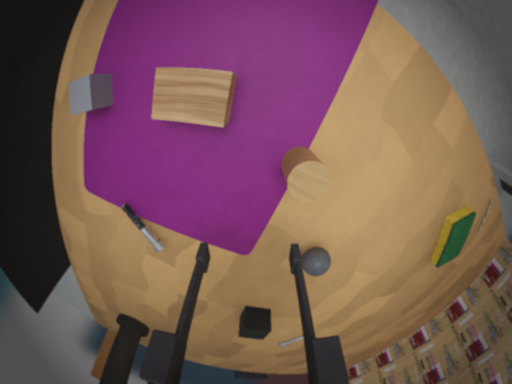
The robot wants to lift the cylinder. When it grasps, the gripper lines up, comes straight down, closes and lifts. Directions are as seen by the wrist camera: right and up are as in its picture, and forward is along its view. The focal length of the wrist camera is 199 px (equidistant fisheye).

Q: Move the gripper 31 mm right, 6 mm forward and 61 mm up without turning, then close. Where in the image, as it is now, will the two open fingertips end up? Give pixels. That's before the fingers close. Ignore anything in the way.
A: (250, 170) and (327, 171)

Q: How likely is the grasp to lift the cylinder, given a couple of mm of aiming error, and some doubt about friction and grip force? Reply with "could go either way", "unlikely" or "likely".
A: likely
